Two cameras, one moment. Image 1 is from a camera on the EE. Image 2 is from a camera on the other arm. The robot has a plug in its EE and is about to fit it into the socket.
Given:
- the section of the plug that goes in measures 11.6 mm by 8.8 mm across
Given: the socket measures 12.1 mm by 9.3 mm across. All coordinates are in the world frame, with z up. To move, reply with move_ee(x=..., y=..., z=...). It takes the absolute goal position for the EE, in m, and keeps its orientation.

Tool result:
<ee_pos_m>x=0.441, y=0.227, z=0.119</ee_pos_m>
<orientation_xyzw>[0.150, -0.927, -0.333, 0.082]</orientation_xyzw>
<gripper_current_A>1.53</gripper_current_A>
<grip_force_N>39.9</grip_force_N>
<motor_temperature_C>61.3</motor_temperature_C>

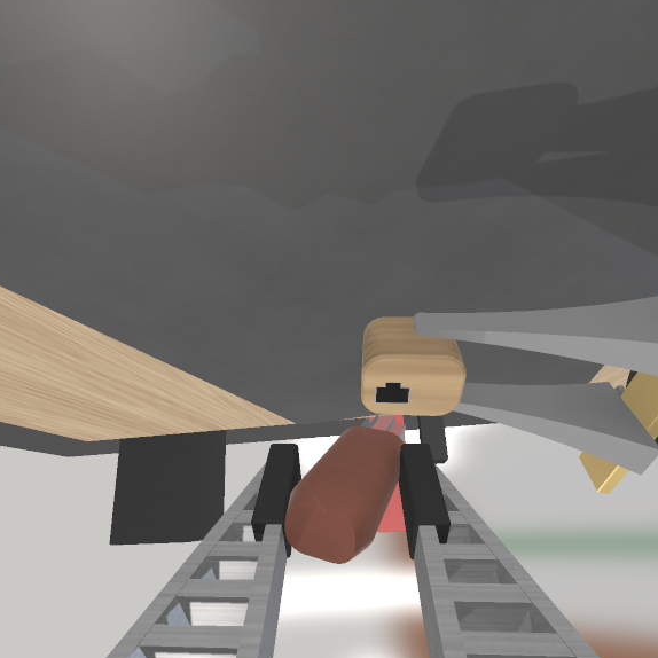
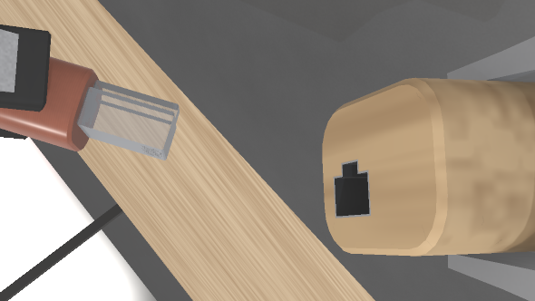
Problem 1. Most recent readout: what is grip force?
39.9 N
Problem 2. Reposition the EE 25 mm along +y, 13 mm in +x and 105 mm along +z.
move_ee(x=0.454, y=0.252, z=0.224)
